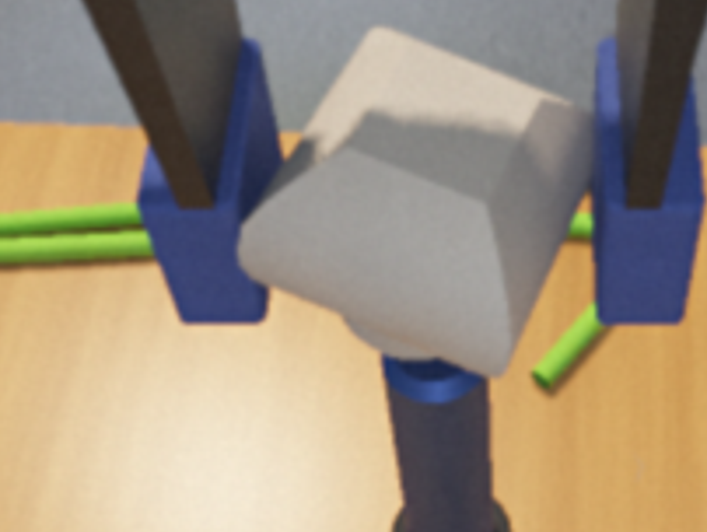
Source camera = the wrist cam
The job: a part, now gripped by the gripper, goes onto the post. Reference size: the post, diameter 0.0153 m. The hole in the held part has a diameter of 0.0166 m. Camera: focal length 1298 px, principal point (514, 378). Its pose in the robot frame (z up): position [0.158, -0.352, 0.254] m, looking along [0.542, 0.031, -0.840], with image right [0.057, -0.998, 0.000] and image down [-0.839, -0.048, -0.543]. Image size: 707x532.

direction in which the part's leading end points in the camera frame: [-0.19, 0.54, 0.82]
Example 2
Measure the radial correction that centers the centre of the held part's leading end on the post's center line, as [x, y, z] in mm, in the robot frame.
[-2.3, -3.2, 0.0]
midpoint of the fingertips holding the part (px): (434, 241)
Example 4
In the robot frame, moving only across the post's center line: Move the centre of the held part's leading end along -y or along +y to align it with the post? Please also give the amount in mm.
3 mm -y
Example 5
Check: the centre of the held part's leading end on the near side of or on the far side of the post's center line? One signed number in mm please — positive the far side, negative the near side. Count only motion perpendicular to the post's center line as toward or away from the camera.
3
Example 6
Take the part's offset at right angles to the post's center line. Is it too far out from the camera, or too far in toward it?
Too far out from the camera, 3 mm.
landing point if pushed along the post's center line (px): (412, 333)
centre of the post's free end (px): (433, 347)
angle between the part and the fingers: 11 degrees
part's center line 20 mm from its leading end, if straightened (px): (396, 201)
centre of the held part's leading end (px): (408, 299)
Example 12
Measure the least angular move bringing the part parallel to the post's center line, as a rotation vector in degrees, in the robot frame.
[-11, -1, 0]
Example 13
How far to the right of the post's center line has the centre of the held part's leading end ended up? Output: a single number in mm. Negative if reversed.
-3
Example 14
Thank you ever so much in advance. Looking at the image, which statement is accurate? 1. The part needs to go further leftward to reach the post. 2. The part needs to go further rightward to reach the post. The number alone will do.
2
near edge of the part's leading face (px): (414, 360)
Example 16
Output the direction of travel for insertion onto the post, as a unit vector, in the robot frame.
[0.00, 0.00, -1.00]
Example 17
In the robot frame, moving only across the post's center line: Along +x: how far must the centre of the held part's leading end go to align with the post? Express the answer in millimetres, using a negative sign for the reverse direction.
-2
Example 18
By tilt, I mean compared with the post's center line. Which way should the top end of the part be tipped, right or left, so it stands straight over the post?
It should be tipped left.
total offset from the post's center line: 4 mm
